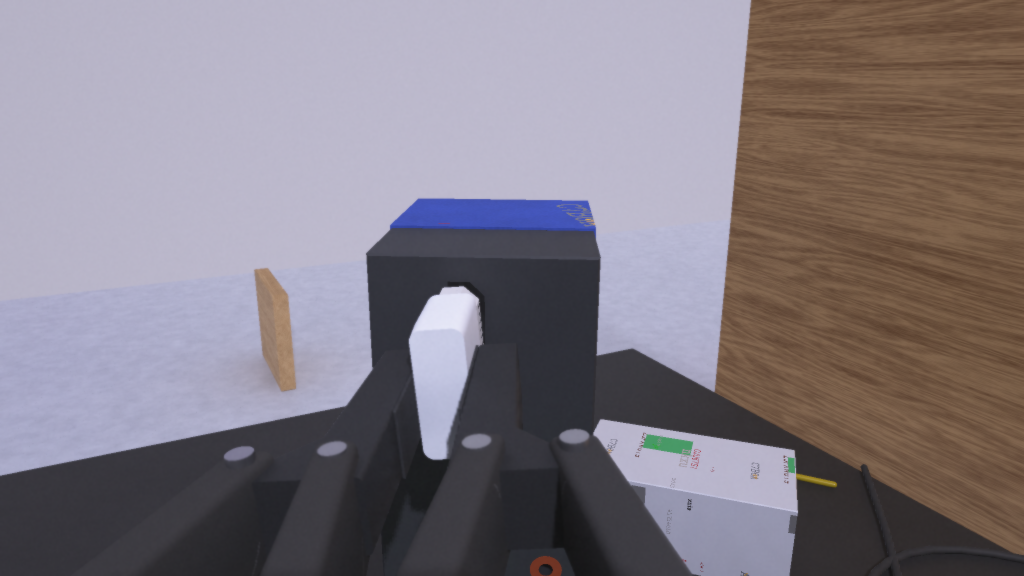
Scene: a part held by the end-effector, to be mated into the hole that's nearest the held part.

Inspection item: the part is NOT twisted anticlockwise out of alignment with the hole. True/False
False

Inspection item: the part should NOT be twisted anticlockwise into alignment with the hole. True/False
True

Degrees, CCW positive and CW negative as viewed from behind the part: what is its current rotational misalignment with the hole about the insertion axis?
5.1°
